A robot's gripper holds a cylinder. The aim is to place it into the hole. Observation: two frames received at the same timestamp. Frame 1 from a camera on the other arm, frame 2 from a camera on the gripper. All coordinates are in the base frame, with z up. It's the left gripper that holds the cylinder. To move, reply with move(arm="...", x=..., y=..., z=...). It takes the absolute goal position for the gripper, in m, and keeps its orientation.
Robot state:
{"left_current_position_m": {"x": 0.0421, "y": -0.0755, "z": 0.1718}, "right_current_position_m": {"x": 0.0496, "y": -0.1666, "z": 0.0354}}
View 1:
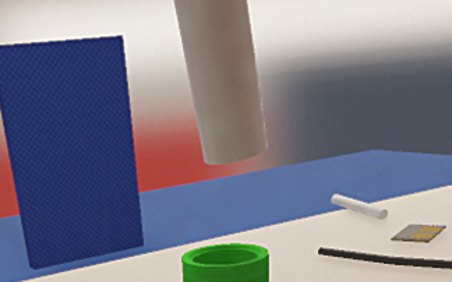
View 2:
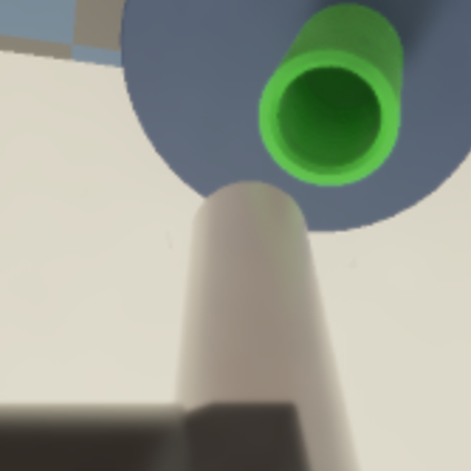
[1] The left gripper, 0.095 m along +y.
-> move(arm="left", x=0.0421, y=0.0195, z=0.1718)
